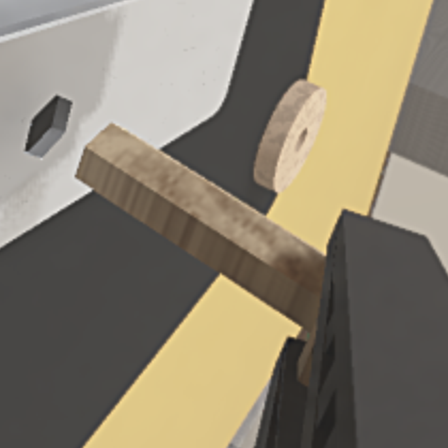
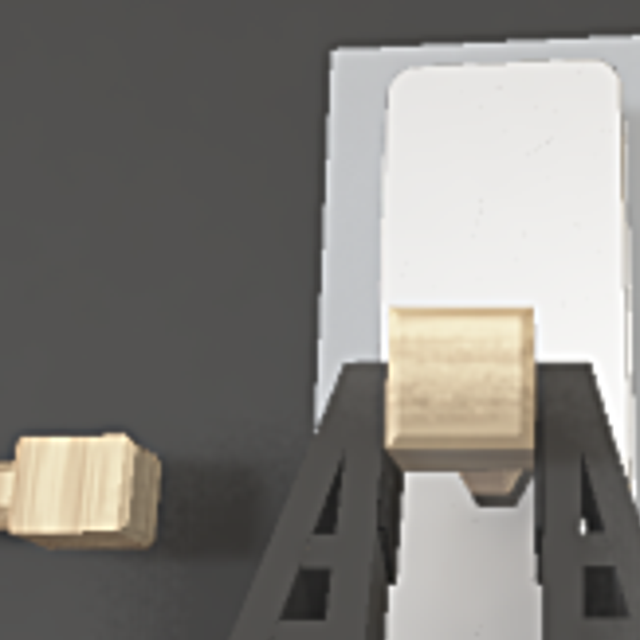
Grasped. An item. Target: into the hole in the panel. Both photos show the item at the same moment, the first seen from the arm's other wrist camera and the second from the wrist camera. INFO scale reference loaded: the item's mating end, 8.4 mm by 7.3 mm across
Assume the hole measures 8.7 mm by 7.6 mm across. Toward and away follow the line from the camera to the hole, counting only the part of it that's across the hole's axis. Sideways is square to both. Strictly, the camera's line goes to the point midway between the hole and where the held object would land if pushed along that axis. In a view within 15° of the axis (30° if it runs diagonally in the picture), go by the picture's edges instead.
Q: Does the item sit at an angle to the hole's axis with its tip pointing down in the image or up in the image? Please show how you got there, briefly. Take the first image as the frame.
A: Tip at [100, 152]
20 mm back along its center line: [237, 240]
If it were straight, that would be at [248, 223]
The difference has a component of 20.3 px down in the image
At about 9.41 px/mm, that's 20.3 / 9.41 = 2.2 mm
Its tail end leans asin(2.2 / 20) = 6° that way, so its tip points up in the image
So: up
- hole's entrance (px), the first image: [48, 126]
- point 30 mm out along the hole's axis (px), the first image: [267, 231]
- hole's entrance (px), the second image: [497, 474]
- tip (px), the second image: [489, 460]
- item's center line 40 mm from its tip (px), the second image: [465, 392]
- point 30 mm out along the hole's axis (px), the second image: [459, 408]
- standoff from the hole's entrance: 7.6 mm
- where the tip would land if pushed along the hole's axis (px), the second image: [498, 475]
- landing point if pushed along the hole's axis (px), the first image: [48, 127]
